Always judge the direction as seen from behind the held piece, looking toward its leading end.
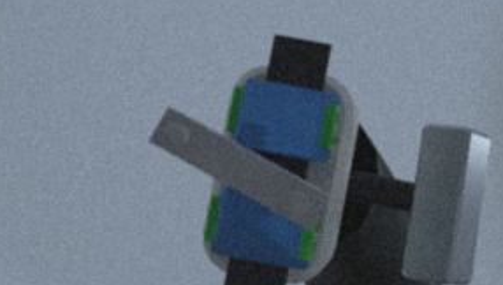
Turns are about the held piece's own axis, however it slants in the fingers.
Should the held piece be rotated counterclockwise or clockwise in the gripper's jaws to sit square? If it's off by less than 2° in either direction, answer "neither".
clockwise
